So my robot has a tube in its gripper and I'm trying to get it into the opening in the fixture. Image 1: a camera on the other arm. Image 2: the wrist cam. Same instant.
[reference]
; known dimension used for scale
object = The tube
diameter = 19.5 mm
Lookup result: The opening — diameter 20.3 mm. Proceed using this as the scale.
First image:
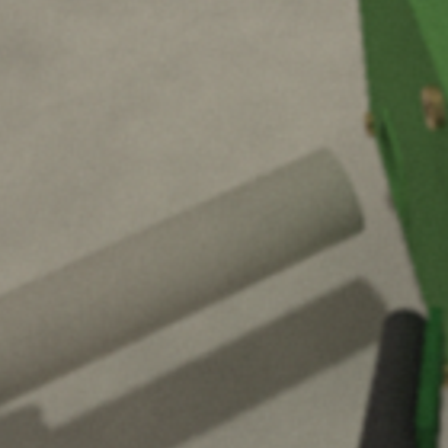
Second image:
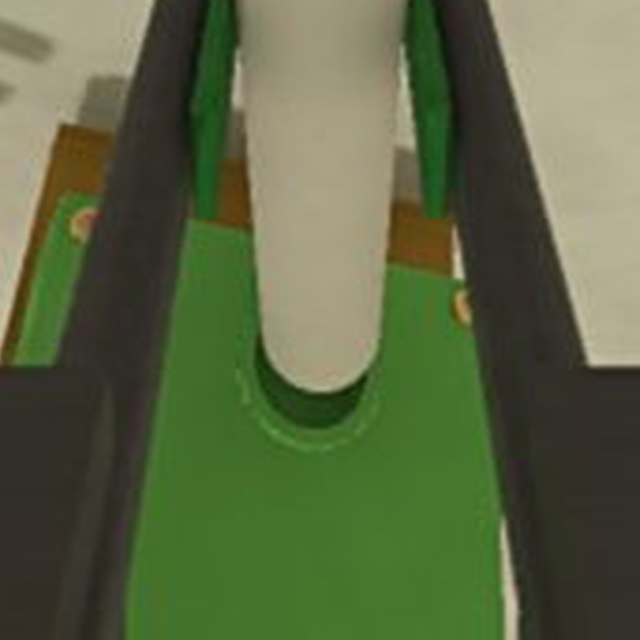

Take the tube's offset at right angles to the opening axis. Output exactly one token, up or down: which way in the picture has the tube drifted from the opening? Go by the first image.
down
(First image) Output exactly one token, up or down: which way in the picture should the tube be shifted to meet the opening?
up
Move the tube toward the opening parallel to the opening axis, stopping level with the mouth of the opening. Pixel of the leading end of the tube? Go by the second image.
(300, 351)
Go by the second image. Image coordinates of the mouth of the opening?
(311, 363)
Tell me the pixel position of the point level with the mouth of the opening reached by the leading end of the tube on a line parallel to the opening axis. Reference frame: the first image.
(393, 179)
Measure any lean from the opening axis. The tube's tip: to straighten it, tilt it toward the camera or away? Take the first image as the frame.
Toward, by 12.9°.
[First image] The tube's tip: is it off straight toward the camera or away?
Away, by 12.9°.
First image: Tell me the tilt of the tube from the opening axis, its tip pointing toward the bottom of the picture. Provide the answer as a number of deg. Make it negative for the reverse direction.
-13.1
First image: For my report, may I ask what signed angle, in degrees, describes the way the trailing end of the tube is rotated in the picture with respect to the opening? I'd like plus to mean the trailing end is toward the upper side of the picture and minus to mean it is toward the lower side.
-13.1°
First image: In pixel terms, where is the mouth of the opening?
(390, 168)
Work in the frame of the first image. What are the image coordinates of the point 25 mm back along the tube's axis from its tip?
(234, 240)
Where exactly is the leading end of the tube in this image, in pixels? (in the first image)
(341, 190)
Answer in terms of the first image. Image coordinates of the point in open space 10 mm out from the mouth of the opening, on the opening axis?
(344, 177)
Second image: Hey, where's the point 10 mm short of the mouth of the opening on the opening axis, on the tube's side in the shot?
(329, 342)
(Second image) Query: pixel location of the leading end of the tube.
(321, 327)
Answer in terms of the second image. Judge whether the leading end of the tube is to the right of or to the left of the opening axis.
Left
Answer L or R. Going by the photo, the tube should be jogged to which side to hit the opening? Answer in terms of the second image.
R
